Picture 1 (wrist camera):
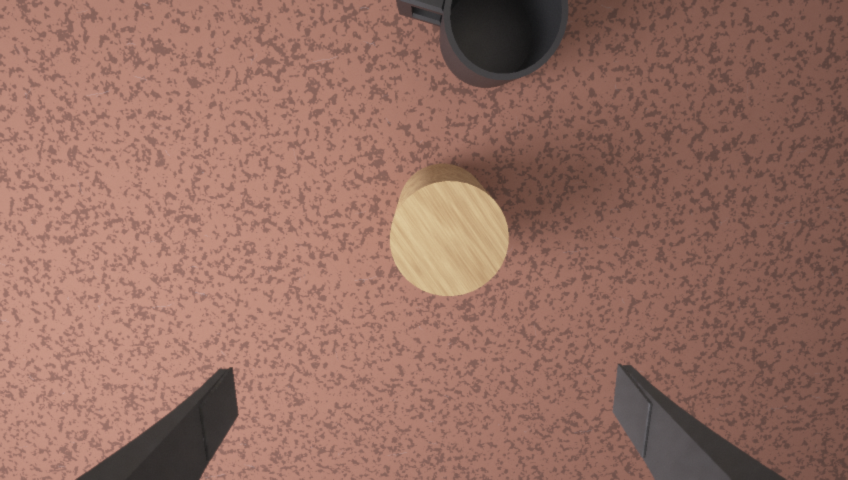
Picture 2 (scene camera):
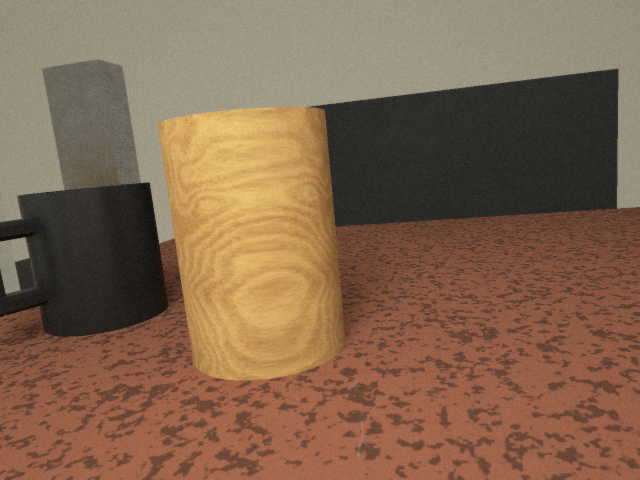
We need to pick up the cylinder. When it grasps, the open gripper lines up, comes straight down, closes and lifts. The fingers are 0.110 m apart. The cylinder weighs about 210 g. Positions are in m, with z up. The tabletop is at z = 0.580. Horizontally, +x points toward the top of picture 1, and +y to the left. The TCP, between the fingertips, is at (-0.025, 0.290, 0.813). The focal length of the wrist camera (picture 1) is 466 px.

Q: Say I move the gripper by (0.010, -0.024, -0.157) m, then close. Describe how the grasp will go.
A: It's held firmly, and lifts cleanly.
